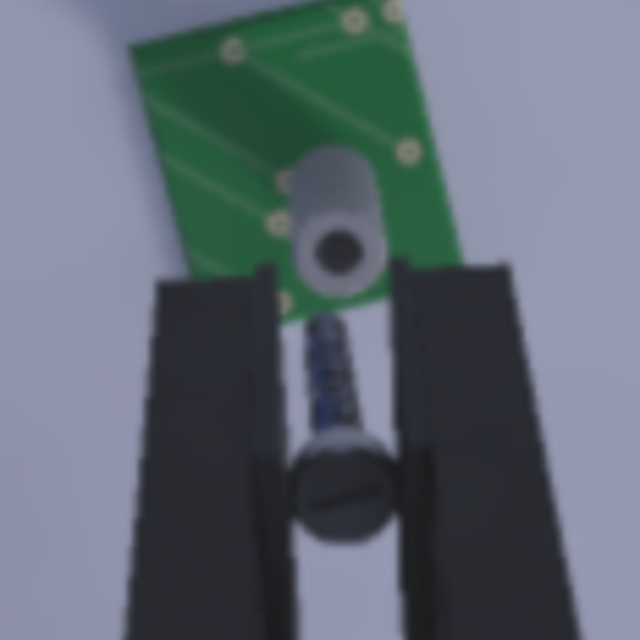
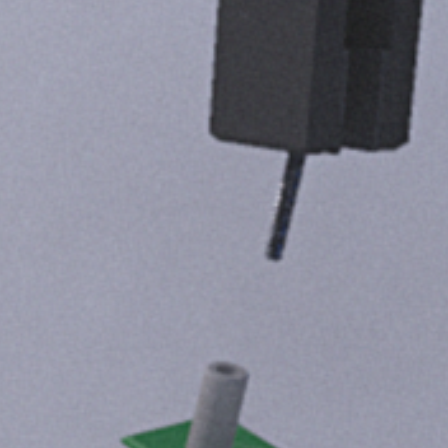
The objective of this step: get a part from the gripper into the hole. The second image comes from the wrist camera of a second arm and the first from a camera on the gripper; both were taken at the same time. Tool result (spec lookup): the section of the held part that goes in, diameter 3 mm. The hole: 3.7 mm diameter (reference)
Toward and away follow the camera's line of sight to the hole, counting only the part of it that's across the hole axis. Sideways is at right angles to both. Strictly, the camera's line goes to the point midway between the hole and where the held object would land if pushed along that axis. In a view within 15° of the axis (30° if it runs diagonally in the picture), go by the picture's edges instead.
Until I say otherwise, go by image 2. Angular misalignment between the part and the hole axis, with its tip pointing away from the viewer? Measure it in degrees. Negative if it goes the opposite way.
1
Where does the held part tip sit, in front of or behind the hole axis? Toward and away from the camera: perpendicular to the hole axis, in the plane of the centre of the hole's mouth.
in front
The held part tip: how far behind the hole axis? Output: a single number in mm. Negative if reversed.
-1
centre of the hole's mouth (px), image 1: (339, 252)
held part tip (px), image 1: (324, 331)
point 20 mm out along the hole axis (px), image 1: (349, 361)
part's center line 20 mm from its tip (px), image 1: (342, 471)
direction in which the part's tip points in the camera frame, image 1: [-0.04, -0.17, 0.99]
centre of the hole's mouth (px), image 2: (227, 370)
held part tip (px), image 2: (272, 258)
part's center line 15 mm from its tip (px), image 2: (294, 167)
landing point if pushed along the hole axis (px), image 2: (243, 376)
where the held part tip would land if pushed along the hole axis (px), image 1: (317, 223)
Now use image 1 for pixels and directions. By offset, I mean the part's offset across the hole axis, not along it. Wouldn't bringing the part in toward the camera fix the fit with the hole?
No
